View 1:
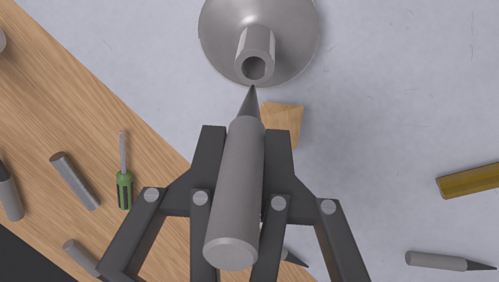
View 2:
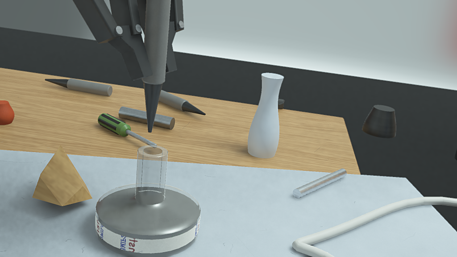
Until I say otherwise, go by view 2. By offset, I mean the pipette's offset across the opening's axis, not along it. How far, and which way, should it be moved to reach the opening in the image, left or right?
2.7 mm right
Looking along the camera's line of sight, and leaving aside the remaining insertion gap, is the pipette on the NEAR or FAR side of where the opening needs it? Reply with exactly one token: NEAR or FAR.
FAR
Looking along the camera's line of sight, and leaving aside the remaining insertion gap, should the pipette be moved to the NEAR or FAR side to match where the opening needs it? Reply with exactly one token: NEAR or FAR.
NEAR
